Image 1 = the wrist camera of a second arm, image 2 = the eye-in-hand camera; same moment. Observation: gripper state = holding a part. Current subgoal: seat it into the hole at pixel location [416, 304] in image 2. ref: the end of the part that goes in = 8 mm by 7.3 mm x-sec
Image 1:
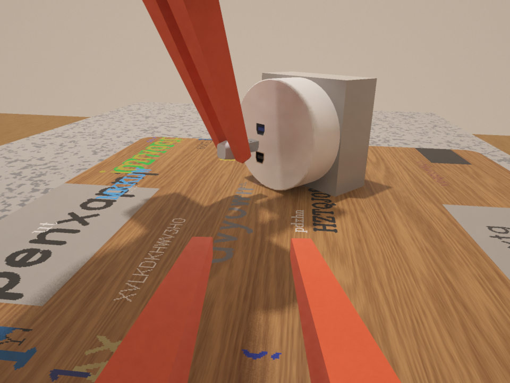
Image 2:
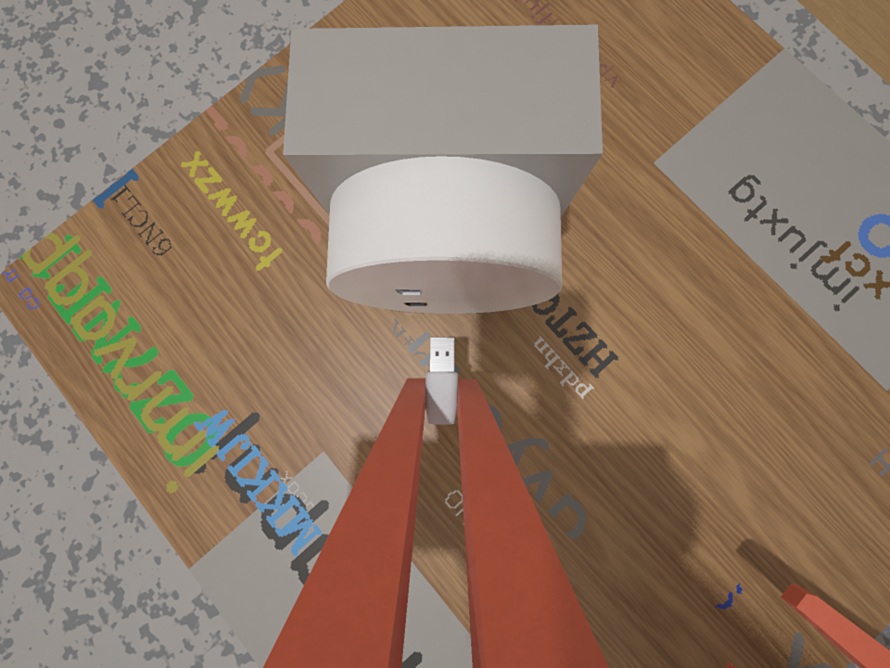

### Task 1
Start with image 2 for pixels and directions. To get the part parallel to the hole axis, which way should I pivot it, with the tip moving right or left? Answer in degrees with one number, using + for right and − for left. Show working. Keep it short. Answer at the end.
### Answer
Tip at (442, 338)
20 mm back along its center line: (441, 395)
If it were straight, that would be at (441, 395)
The difference has a component of 0.0 px right
At about 2.88 px/mm, that's 0.0 / 2.88 = 0.0 mm
Its tail end leans asin(0.0 / 20) = 0° that way
Answer: 0
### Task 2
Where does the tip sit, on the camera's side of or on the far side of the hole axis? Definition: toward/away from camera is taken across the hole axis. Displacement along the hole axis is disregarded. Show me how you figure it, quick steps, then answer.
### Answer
Image 2: tip at (442, 338), hole at (416, 304)
Image 1: tip at (255, 144), hole at (259, 157)
Let g be the gap along the axis, d the offset away from image 2's camera, and s the offset to the right in image 2
s ≈ 10.0 mm
In image 2 it looks 11.6 mm out along the axis: 0.98 g + 0.19 d - 0.01 s = 11.6
In image 1 it looks -9.1 mm across the axis (down is positive): 0.91 d + 0.42 s = -9.1
Solving: g = 14.8 mm, d = -14.6 mm
Answer: camera's side
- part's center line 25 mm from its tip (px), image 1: (226, 150)
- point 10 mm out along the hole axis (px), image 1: (249, 159)
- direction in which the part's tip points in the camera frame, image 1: [0.75, -0.22, 0.63]
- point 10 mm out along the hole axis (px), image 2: (415, 329)
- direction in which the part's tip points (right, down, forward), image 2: [0.01, -0.99, 0.12]
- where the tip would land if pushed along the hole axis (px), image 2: (442, 297)
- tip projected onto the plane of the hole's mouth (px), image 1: (270, 141)
